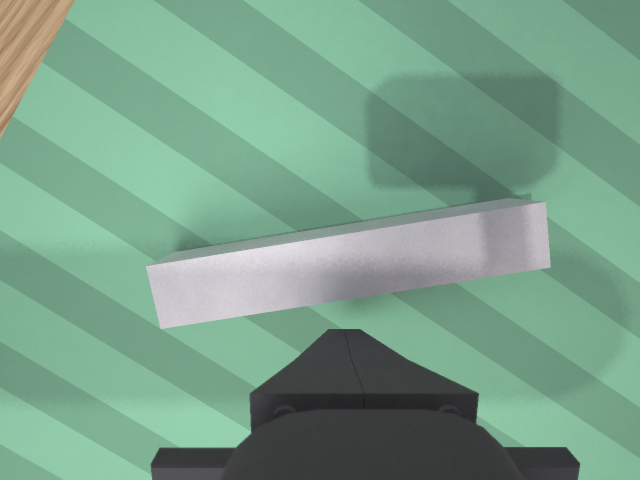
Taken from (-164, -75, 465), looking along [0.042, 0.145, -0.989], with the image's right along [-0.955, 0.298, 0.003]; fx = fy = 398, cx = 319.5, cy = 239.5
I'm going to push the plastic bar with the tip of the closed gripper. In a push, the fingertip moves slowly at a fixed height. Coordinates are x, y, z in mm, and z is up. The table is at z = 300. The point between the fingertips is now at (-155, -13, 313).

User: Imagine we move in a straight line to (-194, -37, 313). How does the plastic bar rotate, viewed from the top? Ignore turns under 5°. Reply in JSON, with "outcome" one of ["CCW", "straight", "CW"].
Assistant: {"outcome": "CCW"}

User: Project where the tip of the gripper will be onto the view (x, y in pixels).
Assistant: (422, 249)
